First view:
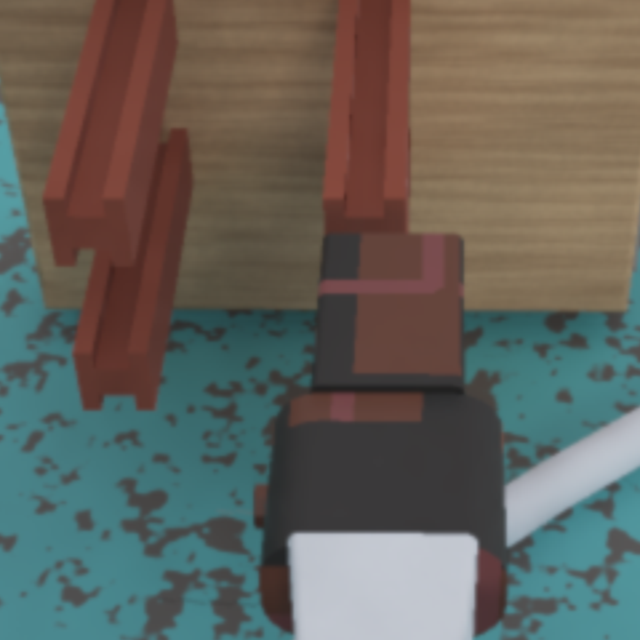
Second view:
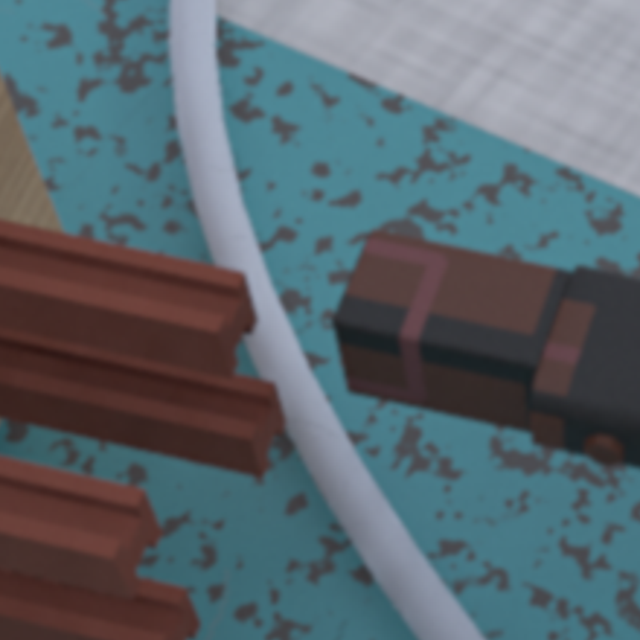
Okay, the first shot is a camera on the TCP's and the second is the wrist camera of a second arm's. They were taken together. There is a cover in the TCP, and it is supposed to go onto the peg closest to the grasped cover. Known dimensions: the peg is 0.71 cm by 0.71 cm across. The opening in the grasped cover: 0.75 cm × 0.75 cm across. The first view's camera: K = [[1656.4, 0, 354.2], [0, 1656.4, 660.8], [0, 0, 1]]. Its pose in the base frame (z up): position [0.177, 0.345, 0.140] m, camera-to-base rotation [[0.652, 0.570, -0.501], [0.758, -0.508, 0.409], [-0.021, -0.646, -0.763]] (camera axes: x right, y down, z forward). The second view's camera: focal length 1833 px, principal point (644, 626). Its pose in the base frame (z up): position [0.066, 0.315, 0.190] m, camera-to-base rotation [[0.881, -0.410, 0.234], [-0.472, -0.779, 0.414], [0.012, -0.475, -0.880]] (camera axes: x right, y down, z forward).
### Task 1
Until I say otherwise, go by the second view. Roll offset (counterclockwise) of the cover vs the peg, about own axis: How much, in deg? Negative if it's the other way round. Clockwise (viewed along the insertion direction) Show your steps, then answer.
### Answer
Across its leading end, its midline runs from (338, 359) to (378, 264)
Matched to the peg, that would run from (338, 359) to (378, 264)
So it's rolled about 0°
So: 0
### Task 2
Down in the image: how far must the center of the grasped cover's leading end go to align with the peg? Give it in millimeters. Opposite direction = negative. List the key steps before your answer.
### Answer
Leading end at (358, 311), peg at (238, 326)
Gap along the axis ≈ 11.0 mm
Pushed straight on, it lands at (244, 286)
Its miss has a component of 40.0 px up in the image
Scale that way ≈ 10.99 px/mm
Offset = 40.0 / 10.99 = 3.6 mm
So: 3.6
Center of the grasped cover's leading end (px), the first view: (393, 288)
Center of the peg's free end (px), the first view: (364, 233)
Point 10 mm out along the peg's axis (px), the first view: (361, 305)
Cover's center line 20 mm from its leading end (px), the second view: (570, 357)
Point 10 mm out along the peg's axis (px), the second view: (341, 348)
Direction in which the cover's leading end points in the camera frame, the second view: [-0.97, -0.23, 0.11]
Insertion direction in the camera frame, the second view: [-0.97, -0.23, 0.11]
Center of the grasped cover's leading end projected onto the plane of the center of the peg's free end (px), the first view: (395, 209)
